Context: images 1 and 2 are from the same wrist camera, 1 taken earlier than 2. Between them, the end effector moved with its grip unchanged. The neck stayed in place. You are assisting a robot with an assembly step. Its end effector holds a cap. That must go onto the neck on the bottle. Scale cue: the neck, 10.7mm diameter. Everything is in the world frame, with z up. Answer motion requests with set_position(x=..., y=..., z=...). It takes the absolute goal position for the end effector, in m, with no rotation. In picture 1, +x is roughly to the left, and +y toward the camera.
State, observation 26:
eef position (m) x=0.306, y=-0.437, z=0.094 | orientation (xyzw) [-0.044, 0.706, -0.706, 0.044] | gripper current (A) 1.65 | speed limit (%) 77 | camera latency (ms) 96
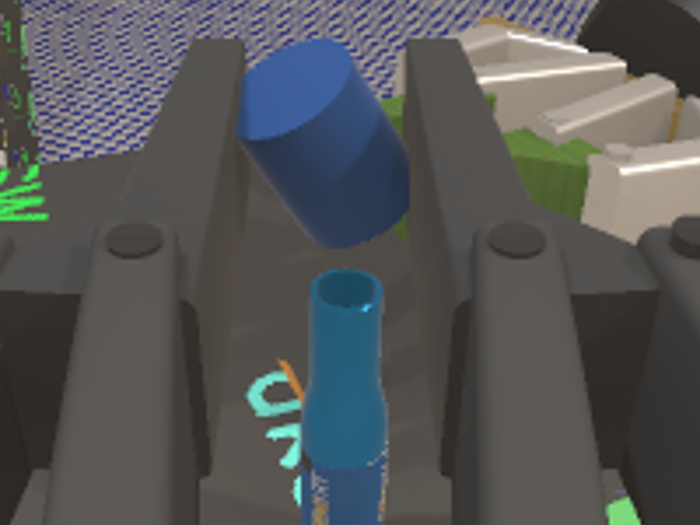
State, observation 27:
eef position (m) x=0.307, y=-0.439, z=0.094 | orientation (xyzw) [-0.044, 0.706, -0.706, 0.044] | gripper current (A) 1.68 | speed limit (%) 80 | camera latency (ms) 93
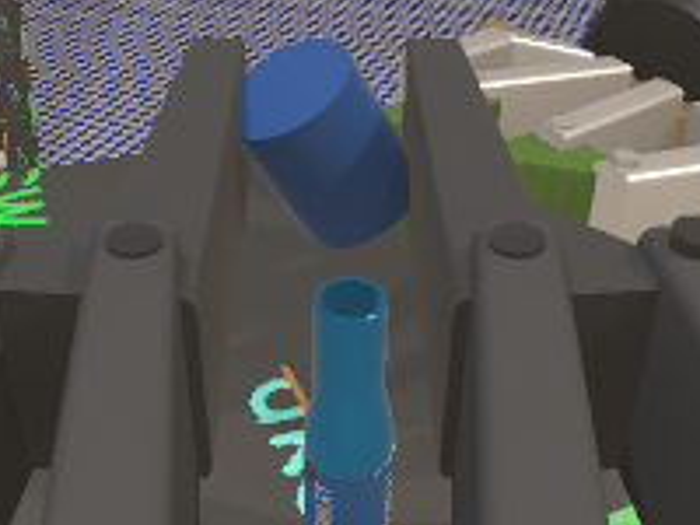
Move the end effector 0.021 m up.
set_position(x=0.307, y=-0.439, z=0.115)

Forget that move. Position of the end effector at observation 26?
x=0.306, y=-0.437, z=0.094

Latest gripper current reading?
1.68 A
